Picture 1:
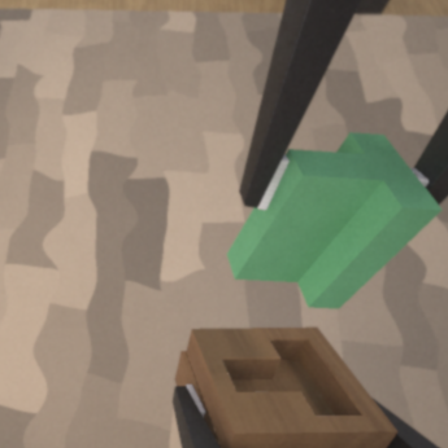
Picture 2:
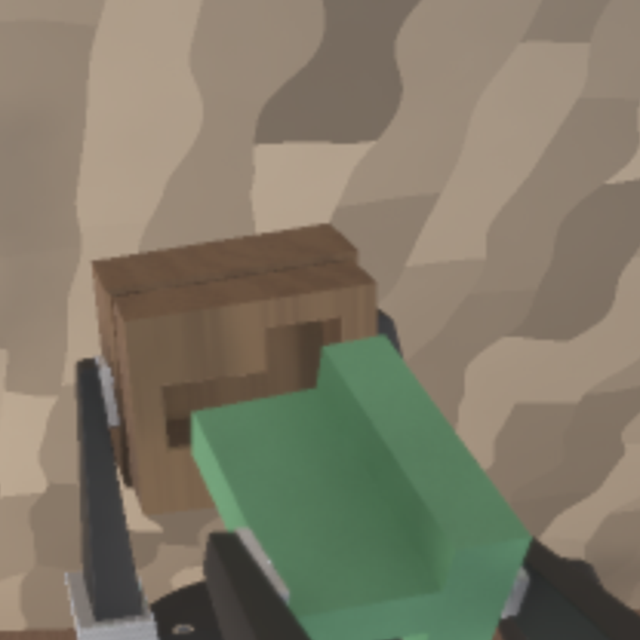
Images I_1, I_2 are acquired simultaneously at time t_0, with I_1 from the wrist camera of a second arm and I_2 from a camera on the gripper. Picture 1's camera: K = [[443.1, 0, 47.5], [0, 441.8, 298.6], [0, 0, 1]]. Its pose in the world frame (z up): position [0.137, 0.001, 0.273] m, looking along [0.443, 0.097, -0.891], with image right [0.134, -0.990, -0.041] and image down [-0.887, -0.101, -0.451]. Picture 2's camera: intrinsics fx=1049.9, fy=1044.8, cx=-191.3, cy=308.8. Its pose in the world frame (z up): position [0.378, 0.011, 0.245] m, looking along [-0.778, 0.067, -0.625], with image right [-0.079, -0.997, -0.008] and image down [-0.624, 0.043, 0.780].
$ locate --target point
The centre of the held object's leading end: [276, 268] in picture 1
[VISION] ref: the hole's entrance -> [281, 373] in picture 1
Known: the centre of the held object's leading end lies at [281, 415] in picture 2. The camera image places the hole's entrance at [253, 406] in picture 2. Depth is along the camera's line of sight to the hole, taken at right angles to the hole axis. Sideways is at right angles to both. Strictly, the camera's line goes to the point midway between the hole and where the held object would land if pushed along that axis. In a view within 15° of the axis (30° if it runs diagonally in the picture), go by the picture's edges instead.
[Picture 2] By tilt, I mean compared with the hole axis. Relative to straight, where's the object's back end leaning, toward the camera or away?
It's leaning away from the camera.

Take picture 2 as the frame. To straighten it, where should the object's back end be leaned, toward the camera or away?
It should be leaned toward the camera.

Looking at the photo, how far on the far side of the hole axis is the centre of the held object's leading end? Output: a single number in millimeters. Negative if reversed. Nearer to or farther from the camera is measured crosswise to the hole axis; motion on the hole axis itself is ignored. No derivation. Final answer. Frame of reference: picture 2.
-17.0

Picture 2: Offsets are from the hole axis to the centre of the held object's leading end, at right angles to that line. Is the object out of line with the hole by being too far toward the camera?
Yes

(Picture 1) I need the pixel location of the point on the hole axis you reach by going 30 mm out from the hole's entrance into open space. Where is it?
[311, 302]

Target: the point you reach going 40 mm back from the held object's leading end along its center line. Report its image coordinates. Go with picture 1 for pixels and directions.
[352, 166]

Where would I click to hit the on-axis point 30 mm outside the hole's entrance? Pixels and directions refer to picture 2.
[304, 490]

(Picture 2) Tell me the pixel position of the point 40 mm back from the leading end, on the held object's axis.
[395, 617]

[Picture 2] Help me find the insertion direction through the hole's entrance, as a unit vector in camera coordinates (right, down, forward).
[0.08, -0.42, 0.91]

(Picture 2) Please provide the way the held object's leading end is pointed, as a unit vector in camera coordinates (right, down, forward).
[-0.07, -0.65, 0.76]

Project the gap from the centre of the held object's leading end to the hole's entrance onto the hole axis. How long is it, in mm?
31.0 mm

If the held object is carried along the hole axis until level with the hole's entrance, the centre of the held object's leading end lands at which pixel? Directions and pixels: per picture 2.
[230, 336]

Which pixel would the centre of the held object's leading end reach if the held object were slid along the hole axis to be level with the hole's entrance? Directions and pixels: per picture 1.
[251, 340]

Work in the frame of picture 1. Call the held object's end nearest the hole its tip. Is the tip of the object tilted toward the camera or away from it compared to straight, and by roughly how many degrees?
Away from the camera, 12°

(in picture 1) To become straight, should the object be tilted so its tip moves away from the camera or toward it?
It should be tilted so its tip moves toward the camera.
